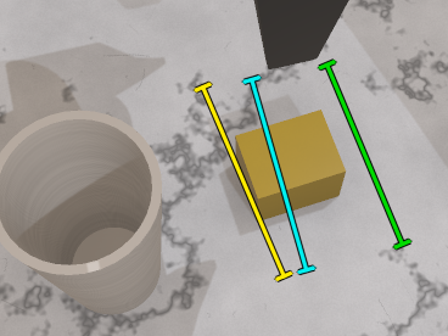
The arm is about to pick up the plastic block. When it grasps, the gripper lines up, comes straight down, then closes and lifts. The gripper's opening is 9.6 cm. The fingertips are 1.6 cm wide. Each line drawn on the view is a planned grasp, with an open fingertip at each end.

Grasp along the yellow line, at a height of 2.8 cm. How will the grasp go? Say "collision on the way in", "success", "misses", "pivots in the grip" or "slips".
success
